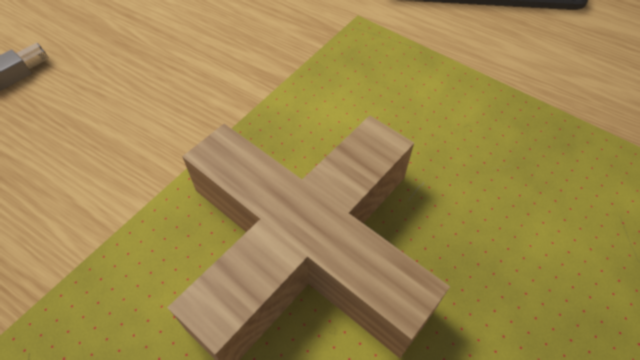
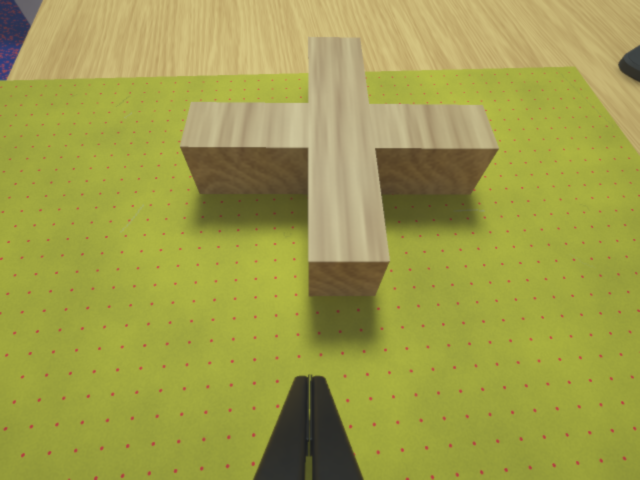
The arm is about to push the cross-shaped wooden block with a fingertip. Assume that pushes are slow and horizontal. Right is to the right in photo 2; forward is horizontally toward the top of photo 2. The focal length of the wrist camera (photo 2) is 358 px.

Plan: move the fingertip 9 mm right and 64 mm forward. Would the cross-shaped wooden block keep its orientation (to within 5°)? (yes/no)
yes

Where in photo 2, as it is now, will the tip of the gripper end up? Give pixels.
[332, 226]
